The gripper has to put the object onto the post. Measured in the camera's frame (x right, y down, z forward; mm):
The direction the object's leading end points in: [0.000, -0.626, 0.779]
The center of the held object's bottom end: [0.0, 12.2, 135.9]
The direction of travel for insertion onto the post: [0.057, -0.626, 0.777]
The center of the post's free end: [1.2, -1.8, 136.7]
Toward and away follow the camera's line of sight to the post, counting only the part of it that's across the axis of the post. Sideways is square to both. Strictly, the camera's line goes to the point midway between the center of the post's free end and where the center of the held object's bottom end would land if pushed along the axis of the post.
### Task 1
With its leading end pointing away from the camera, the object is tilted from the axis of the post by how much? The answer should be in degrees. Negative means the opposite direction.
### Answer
0

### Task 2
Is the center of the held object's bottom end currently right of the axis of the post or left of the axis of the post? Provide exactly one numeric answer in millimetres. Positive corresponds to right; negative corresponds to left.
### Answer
-0.1

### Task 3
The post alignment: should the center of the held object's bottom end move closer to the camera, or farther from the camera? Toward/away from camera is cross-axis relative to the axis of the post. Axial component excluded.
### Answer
Closer

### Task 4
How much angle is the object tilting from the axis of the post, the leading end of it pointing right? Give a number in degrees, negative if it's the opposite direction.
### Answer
-3
